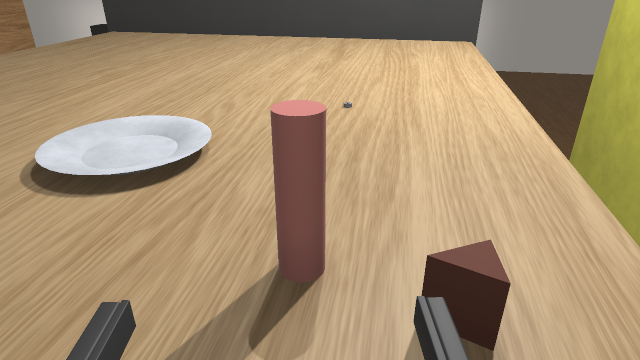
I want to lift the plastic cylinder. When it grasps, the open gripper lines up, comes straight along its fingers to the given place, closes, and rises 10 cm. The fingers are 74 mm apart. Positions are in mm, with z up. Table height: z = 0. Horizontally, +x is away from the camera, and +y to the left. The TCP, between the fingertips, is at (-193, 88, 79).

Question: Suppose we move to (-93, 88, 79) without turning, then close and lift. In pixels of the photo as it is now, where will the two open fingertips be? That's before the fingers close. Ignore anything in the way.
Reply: (215, 160) and (372, 159)

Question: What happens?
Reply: The fingers miss it, and close on air.

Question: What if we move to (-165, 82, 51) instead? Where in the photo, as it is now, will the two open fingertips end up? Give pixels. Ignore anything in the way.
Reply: (197, 317) and (407, 314)

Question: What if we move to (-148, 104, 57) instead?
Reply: (148, 271) and (343, 269)

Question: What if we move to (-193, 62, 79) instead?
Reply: (231, 312) and (511, 308)

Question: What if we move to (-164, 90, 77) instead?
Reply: (164, 253) and (391, 250)

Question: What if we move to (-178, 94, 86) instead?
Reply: (129, 255) and (387, 252)

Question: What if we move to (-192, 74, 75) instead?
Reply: (191, 321) and (465, 317)

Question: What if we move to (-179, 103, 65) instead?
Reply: (112, 316) and (353, 312)

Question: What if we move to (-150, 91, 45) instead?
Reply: (185, 301) and (375, 298)
